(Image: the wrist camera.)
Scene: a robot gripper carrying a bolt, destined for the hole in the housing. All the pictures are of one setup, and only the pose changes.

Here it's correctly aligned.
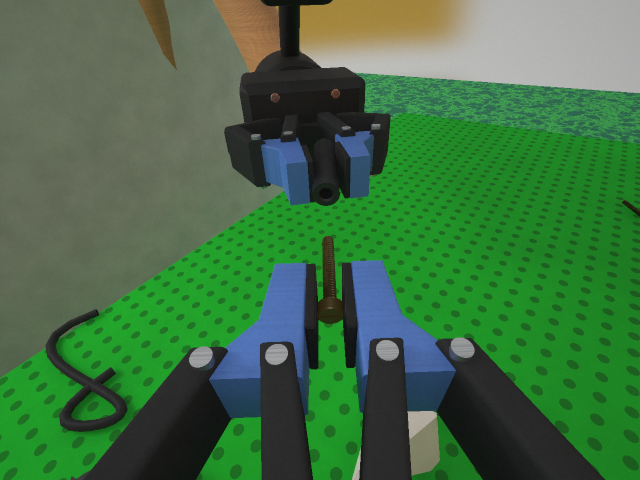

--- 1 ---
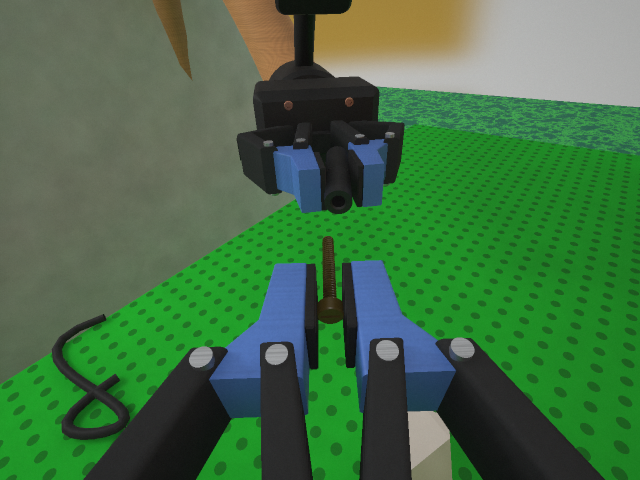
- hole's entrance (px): (338, 202)
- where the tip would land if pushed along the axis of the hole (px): (328, 203)

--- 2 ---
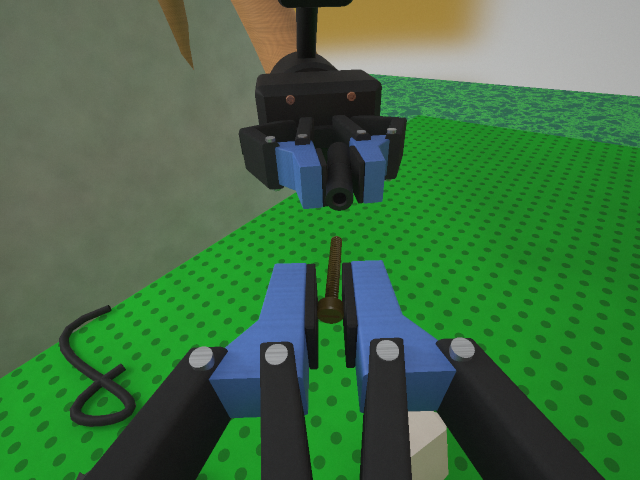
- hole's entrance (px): (339, 199)
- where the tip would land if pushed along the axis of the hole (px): (336, 199)

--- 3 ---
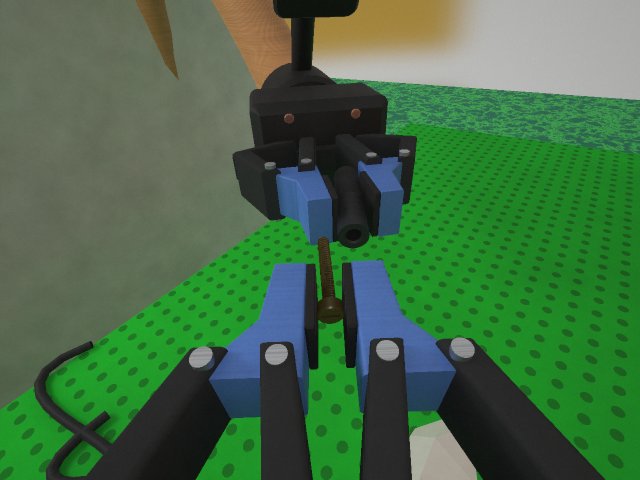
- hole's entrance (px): (353, 236)
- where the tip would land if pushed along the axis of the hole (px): (323, 236)
